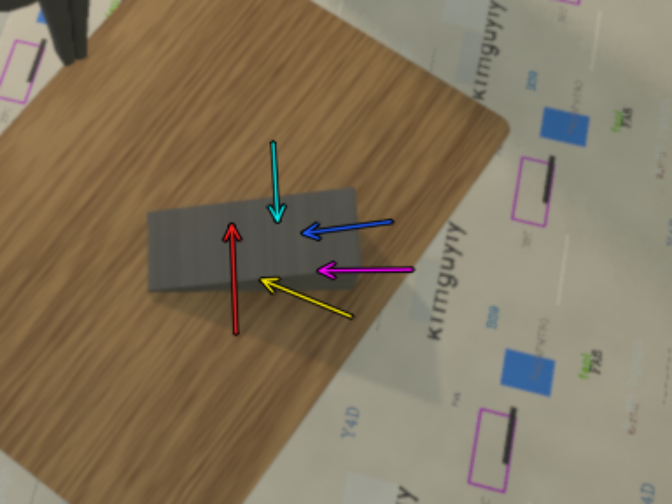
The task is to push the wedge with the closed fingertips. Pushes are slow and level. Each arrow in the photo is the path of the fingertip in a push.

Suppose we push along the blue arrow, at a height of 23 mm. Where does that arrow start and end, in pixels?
From [391, 221] to [303, 233]

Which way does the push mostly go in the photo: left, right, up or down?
left

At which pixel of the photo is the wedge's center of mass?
[278, 243]

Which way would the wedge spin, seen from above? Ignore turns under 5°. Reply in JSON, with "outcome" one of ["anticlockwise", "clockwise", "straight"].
{"outcome": "straight"}
